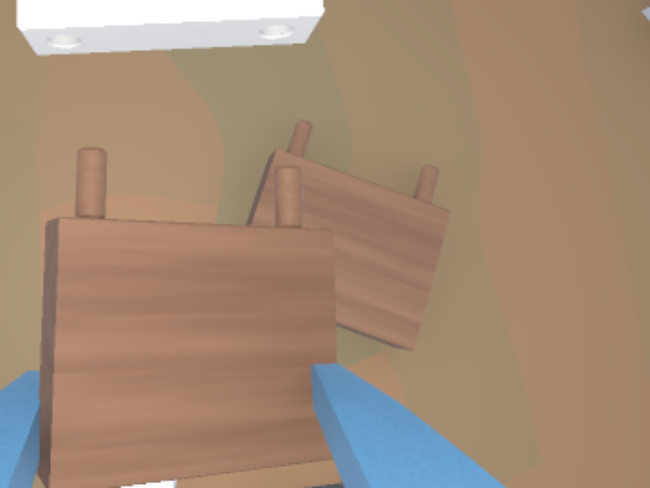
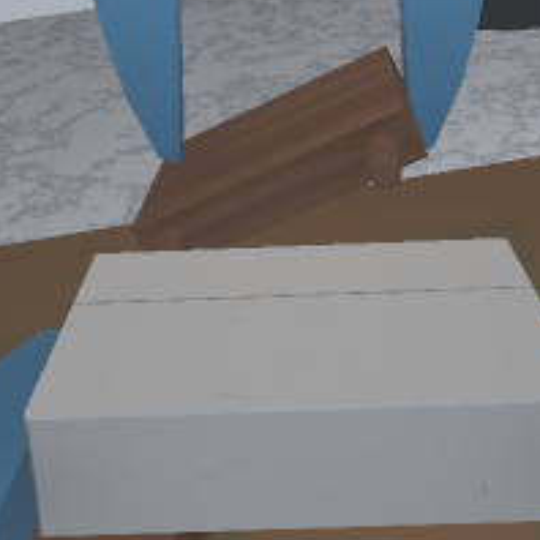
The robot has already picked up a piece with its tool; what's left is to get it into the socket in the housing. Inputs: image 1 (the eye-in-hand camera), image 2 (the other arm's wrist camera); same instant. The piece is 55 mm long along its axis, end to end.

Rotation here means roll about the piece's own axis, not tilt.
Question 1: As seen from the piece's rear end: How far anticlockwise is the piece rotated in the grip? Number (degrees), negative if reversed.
-24
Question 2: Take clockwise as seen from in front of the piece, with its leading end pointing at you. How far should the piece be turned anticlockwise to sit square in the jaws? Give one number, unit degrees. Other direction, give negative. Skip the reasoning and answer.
-24
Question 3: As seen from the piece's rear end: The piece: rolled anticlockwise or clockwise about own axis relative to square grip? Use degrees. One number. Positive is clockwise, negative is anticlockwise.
24
